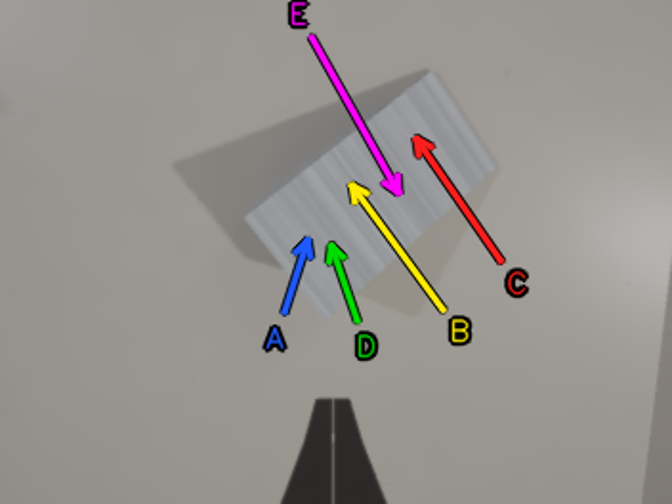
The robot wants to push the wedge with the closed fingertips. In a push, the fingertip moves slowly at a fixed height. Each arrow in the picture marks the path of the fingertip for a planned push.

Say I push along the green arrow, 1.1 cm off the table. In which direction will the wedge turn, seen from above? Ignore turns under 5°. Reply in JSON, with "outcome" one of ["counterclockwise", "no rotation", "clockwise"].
{"outcome": "clockwise"}
